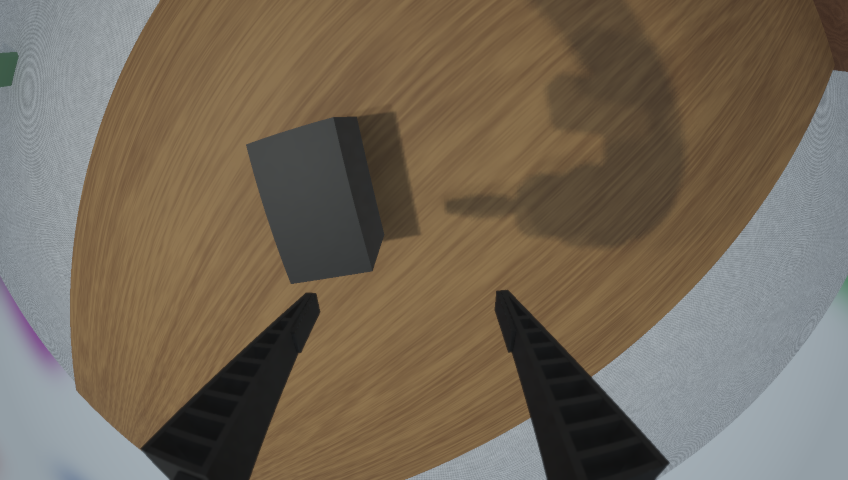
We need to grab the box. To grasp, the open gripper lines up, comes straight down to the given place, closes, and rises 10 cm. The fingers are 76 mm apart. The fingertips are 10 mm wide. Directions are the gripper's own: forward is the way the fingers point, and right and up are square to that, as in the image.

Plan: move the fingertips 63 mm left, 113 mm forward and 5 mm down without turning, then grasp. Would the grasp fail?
No

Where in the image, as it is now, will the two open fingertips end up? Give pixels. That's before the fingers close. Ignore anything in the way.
(287, 229) and (380, 226)

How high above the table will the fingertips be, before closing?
32 mm
